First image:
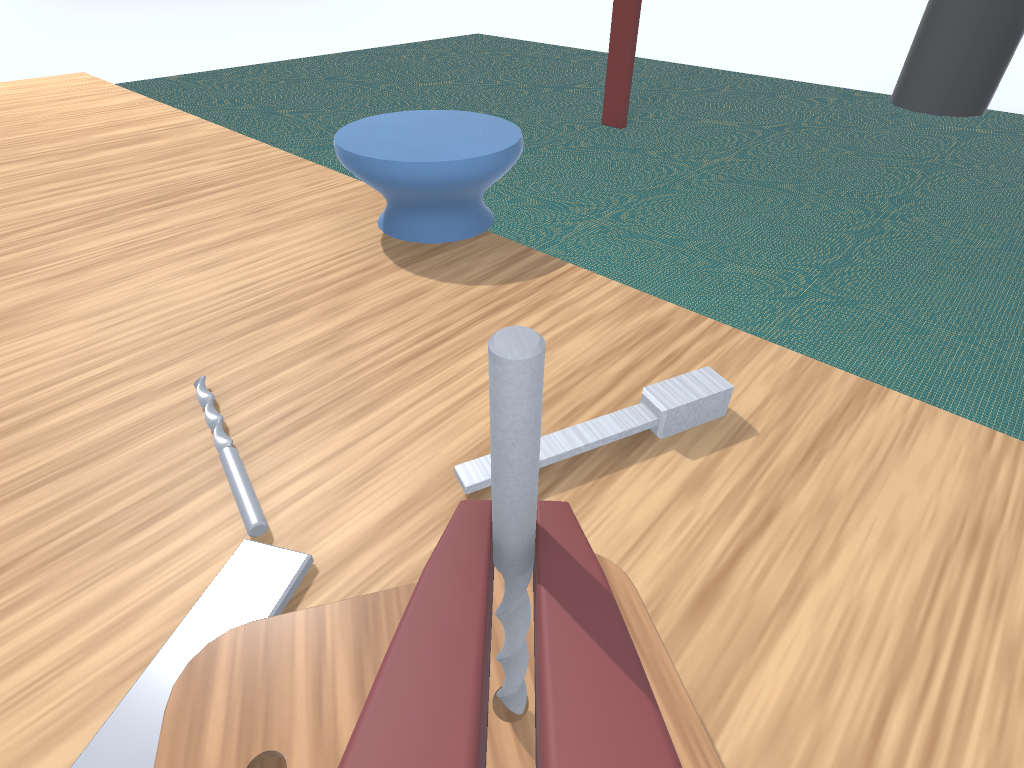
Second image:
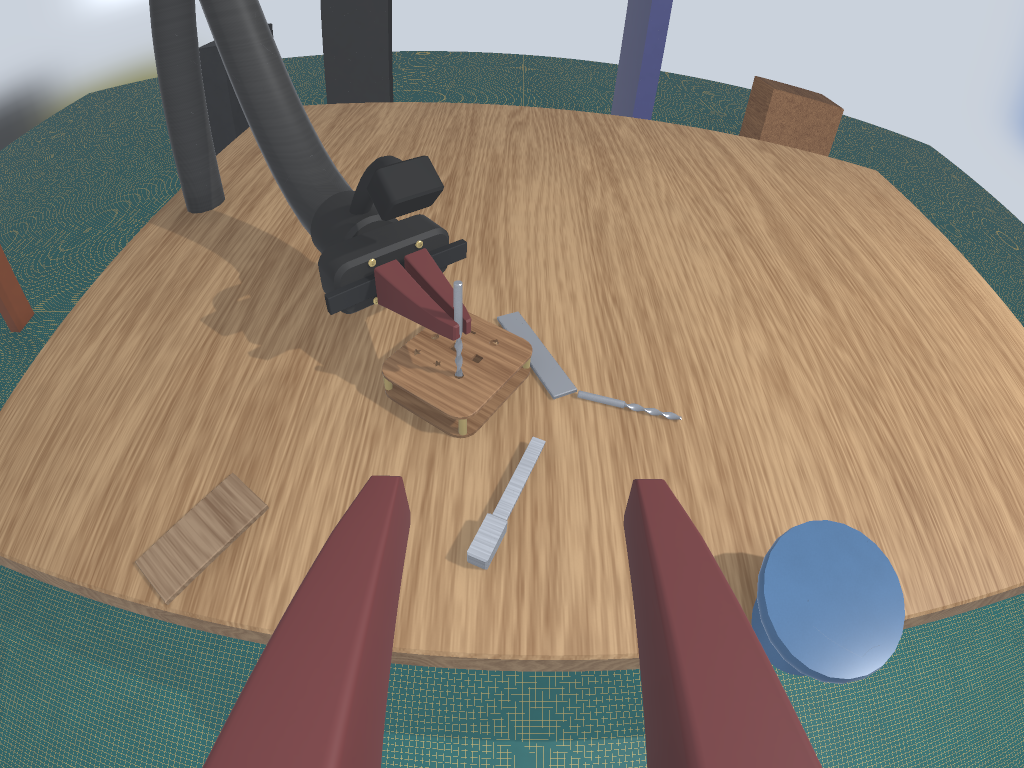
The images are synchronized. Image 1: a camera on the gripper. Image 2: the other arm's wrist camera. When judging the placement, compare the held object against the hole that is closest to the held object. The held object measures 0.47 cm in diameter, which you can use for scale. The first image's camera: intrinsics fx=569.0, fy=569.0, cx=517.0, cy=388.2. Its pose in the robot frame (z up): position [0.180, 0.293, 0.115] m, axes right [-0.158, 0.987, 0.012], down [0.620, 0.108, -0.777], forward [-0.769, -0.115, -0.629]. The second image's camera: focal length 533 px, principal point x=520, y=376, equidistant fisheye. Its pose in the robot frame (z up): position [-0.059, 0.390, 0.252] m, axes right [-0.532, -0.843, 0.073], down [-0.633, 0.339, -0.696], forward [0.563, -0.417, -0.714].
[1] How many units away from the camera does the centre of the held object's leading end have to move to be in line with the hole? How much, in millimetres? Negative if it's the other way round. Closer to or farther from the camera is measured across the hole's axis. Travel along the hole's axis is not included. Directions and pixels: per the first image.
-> 0
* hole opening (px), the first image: x=510, y=702
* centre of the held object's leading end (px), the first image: x=511, y=702
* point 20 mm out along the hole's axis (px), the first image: x=511, y=639
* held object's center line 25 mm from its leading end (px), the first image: x=512, y=619
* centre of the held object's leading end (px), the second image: x=458, y=375
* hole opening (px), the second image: x=459, y=375
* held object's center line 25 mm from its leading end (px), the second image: x=458, y=344
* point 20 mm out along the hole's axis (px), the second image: x=458, y=351
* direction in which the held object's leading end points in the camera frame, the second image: [-0.07, 0.70, 0.71]
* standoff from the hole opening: 0 mm
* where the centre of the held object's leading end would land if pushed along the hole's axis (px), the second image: x=458, y=375
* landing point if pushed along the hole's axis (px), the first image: x=511, y=702
